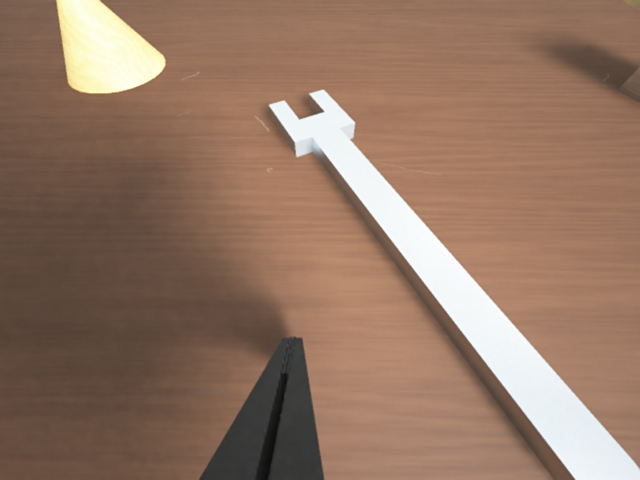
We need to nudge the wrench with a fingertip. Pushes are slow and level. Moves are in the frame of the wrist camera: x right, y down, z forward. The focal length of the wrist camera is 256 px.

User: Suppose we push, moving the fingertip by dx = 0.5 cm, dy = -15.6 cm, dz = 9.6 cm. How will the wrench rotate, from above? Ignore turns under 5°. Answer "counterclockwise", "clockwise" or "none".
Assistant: clockwise

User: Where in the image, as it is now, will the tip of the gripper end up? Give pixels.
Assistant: (312, 88)

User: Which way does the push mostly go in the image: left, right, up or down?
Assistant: up

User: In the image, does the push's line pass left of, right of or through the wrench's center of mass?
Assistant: Left of it
